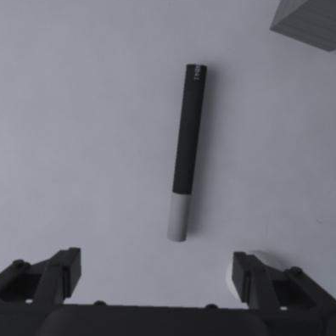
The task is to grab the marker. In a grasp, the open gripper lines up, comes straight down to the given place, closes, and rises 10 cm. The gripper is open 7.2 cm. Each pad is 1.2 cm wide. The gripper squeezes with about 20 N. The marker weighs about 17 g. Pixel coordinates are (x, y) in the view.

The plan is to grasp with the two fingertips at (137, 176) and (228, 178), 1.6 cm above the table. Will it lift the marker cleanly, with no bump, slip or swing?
No.
